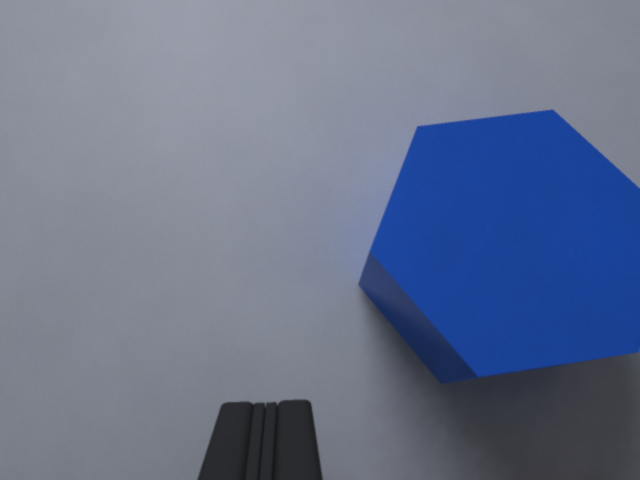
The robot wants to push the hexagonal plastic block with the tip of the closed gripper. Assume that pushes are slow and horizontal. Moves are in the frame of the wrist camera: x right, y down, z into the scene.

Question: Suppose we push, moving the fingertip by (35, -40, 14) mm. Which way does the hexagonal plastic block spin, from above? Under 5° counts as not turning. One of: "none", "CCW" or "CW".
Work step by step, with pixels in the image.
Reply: The push goes from (269, 439) to (423, 245).
In the image, it goes mostly up.
The center of mass is at (494, 251). Projected to the push's height, it's at (486, 258).
The push's line passes left of the center of mass.
Pushing up, left of the center of mass, turns it clockwise.
Answer: CW

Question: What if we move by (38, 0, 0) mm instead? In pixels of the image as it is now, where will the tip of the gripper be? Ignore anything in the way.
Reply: (450, 439)

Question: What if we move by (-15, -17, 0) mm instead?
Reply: (195, 359)
